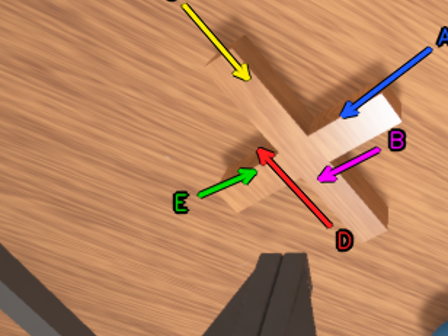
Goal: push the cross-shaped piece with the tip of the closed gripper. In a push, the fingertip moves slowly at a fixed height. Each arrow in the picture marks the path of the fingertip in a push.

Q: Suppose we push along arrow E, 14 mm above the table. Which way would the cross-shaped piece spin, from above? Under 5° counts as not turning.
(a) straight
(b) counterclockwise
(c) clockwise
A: a
